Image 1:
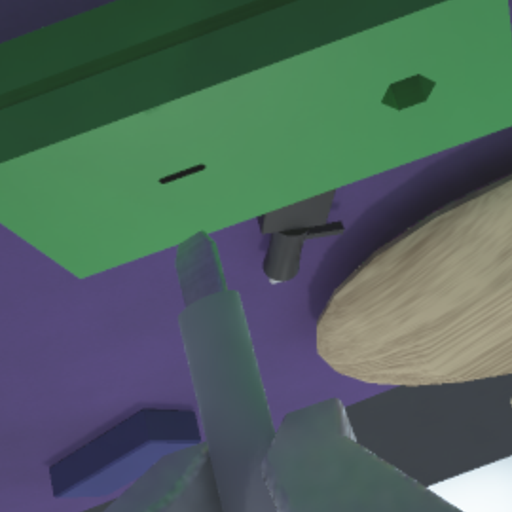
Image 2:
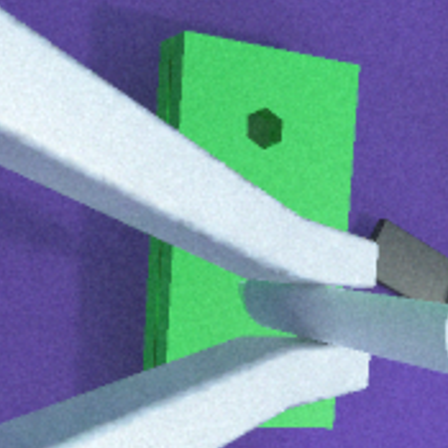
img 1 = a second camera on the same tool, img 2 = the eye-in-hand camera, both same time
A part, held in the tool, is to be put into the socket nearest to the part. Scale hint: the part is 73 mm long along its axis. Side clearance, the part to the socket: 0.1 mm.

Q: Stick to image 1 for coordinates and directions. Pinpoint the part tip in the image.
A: (191, 238)

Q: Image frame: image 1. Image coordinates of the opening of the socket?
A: (182, 174)

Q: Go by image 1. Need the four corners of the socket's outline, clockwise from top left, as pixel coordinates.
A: (156, 179), (203, 162), (207, 168), (162, 184)

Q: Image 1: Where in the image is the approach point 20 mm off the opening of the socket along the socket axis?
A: (220, 325)

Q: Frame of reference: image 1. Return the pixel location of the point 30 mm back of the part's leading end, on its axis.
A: (256, 501)

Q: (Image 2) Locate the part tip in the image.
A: (242, 298)

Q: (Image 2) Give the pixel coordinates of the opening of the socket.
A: (253, 300)

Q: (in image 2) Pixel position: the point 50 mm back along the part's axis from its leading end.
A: (374, 324)

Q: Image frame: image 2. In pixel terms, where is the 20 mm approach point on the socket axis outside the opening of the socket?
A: (296, 309)

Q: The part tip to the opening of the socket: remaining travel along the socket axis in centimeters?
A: 1.16 cm

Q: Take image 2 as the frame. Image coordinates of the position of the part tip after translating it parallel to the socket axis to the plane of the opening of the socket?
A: (220, 293)

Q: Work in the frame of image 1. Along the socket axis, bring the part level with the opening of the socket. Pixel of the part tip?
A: (169, 149)

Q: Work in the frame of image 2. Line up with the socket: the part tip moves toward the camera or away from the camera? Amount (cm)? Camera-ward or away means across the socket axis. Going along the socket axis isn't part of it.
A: Away, 0.58 cm

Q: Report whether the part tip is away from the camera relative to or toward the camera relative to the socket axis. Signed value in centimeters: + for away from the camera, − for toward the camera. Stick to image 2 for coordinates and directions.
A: -0.58

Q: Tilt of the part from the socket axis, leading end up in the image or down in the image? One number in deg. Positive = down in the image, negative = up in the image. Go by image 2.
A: 0

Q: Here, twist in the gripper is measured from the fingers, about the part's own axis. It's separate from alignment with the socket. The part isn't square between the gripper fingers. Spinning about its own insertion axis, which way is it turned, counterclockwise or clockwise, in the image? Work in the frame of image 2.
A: counterclockwise

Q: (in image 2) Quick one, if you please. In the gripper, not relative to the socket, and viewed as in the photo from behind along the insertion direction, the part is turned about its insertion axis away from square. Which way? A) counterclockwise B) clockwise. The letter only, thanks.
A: A

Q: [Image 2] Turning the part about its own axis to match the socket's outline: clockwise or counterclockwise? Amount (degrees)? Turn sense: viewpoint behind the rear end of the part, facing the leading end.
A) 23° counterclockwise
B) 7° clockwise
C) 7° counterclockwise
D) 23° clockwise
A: D

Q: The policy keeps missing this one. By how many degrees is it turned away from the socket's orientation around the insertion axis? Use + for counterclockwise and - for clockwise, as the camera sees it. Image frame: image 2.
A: 23°

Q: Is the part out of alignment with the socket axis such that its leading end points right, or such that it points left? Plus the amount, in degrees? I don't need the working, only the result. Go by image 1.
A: 0°
